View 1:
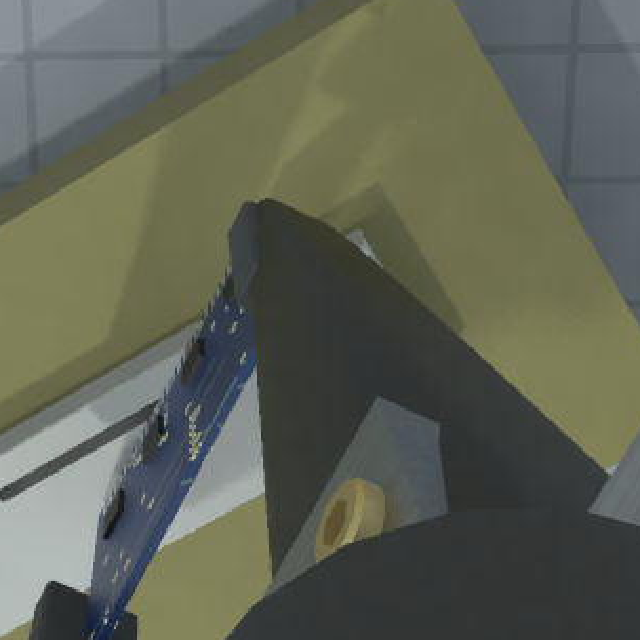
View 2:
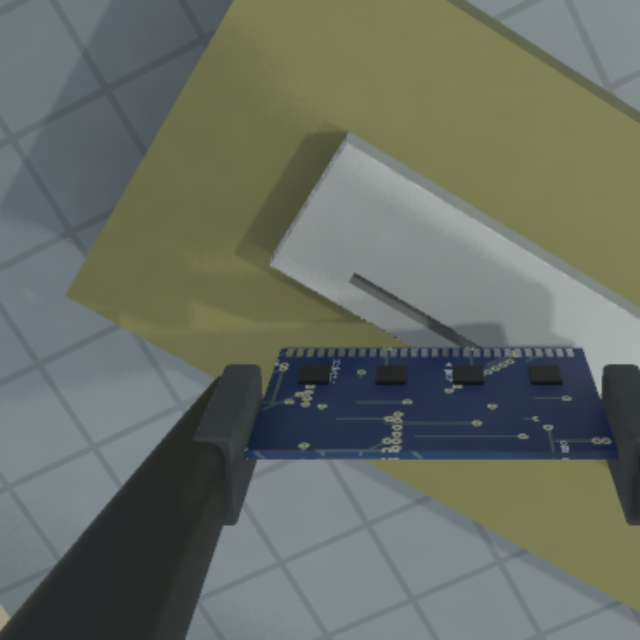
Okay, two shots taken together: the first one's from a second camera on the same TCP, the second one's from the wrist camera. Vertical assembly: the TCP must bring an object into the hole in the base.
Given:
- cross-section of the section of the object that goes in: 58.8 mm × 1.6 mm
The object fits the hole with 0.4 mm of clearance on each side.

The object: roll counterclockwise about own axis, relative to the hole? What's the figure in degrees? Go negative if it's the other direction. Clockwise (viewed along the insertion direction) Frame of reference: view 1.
+32
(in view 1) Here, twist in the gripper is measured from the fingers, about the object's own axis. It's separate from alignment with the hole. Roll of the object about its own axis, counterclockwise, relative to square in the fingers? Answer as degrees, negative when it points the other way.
0
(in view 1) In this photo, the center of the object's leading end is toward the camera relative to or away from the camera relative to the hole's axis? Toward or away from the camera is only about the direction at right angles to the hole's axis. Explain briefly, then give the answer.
View 1: leading end at (179, 370), hole at (148, 412)
View 2: leading end at (431, 351), hole at (480, 352)
Let g be the gap along the axis, d the offset away from view 1's camera, and s the offset to the right in view 1
s ≈ 4.5 mm
In view 1 it looks -7.1 mm out along the axis: 0.44 g + 0.9 d - 0.02 s = -7.1
In view 2 it looks -1.2 mm out along the axis: 0.44 g - 0.23 d - 0.87 s = -1.2
Solving: g = 1.7 mm, d = -8.6 mm
Final answer: Toward
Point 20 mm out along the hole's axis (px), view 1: (142, 473)
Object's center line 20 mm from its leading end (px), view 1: (179, 428)
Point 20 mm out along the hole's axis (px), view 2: (486, 402)
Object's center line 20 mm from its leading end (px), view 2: (431, 399)
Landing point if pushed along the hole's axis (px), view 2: (431, 347)
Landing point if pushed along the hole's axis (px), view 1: (180, 365)
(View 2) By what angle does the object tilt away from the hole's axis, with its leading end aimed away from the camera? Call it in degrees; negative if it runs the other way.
+1
